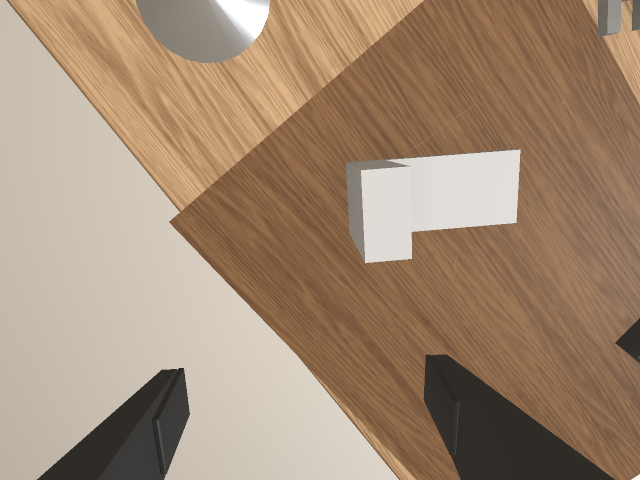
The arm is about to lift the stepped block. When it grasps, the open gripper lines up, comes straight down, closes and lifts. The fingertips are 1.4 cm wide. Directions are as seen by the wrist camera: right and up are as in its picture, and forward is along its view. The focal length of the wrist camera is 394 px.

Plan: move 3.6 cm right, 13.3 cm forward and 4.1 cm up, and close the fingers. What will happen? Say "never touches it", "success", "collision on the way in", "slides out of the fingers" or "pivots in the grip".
success

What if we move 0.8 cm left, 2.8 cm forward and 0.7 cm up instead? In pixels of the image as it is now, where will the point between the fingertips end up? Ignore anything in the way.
(286, 333)

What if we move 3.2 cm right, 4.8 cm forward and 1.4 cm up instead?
(393, 303)
